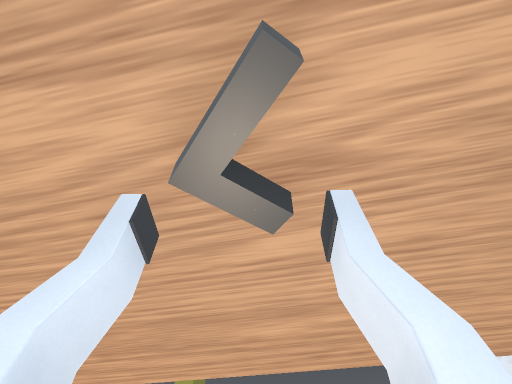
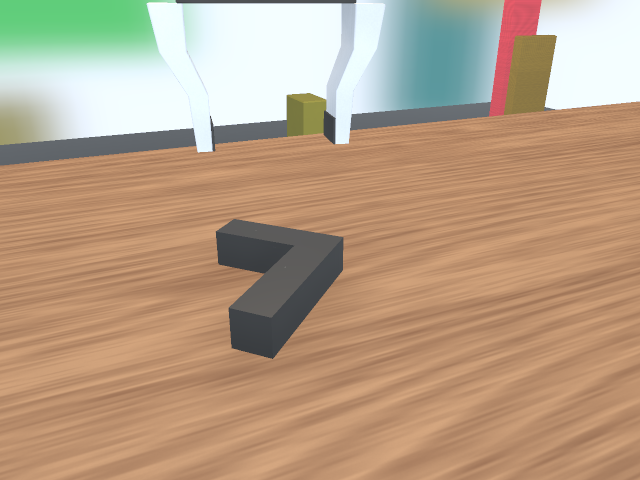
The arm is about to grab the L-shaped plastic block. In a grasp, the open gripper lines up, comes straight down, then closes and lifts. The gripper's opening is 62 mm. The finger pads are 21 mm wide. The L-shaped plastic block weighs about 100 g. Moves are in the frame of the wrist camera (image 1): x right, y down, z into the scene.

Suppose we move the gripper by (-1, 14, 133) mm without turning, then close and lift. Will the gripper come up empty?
Yes

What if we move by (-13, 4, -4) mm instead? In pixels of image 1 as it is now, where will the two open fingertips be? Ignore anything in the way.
(112, 228) and (287, 225)

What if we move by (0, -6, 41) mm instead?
(180, 197) and (304, 195)

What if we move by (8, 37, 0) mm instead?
(174, 317) and (345, 316)

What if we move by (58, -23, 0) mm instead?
(310, 153) and (482, 149)

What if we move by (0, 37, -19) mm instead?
(131, 340) and (336, 339)

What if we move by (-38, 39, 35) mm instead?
(98, 290) and (227, 289)

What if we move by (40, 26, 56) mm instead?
(260, 255) and (374, 254)

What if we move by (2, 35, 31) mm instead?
(179, 284) and (311, 283)
